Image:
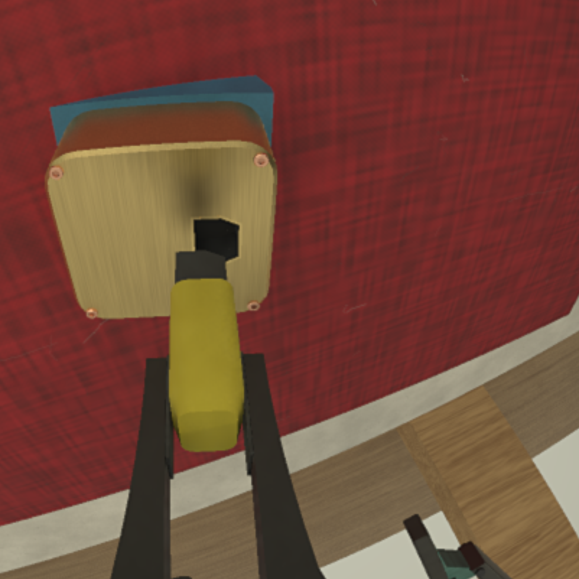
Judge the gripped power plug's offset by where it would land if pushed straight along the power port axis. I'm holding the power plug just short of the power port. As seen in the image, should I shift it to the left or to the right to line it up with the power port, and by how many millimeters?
To the right, 5.5 mm
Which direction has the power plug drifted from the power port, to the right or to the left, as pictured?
It has drifted to the left.
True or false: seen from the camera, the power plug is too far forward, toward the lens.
True
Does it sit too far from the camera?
No.
